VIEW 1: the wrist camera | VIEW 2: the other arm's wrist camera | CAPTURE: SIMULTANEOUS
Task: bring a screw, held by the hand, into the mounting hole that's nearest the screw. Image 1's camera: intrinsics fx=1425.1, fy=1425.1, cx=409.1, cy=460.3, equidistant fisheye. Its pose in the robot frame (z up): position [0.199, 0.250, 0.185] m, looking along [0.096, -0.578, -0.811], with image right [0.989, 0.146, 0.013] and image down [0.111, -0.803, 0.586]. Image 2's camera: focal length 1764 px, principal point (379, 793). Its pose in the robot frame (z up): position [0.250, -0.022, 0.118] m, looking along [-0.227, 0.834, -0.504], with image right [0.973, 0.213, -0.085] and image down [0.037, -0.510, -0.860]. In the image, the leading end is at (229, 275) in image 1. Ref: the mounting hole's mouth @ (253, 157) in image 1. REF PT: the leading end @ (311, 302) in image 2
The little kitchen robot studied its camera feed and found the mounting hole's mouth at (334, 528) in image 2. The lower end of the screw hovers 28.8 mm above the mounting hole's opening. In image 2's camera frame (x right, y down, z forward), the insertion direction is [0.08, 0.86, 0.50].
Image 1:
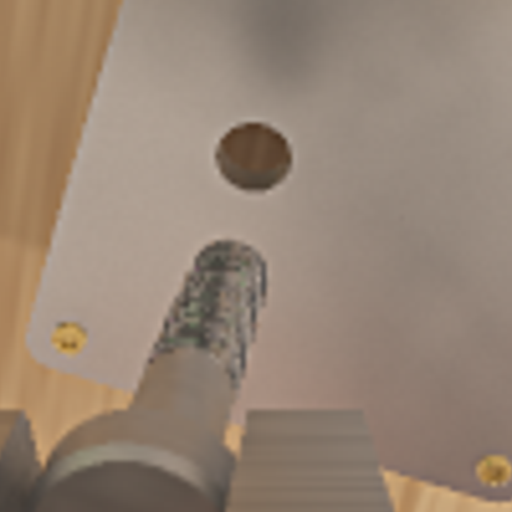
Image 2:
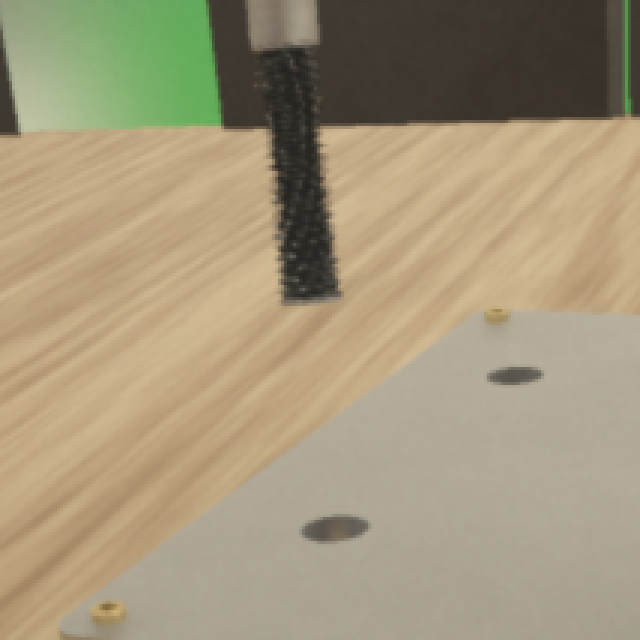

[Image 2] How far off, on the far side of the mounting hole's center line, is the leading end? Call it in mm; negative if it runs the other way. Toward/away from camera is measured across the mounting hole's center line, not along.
0

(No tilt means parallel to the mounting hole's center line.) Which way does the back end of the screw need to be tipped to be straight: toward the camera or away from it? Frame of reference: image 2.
The back end needs to be tipped toward the camera.
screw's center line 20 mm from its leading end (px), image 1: (201, 353)
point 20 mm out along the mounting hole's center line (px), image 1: (237, 235)
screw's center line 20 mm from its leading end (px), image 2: (293, 123)
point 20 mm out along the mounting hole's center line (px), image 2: (318, 374)
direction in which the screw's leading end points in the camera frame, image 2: [0.09, 0.93, 0.36]
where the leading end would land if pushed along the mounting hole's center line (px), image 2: (334, 528)
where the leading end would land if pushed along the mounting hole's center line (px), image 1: (253, 157)

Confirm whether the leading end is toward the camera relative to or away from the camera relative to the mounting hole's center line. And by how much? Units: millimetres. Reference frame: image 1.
0 mm
